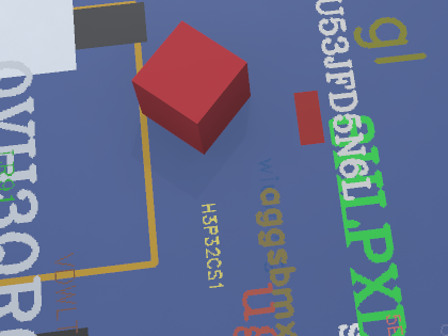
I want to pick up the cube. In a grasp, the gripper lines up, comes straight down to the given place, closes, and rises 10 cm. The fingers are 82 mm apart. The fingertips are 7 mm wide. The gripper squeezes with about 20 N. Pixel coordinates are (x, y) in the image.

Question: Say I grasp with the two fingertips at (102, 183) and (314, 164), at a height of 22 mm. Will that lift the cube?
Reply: No.
